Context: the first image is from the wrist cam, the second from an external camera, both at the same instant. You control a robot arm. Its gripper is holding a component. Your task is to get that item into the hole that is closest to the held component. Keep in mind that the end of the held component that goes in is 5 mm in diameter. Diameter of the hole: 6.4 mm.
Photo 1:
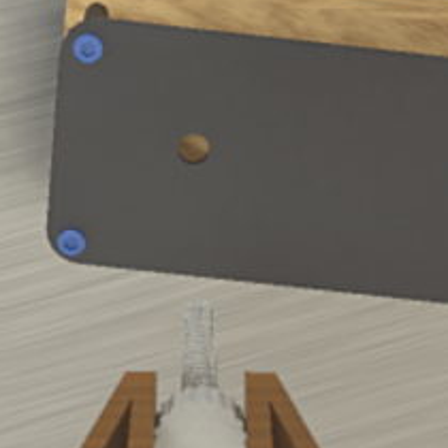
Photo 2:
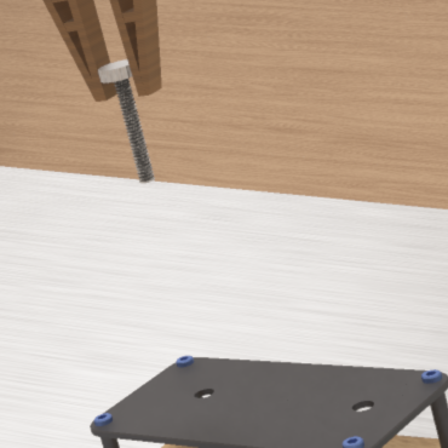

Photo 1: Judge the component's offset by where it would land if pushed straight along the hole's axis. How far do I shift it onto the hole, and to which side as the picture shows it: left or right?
1.2 mm to the left
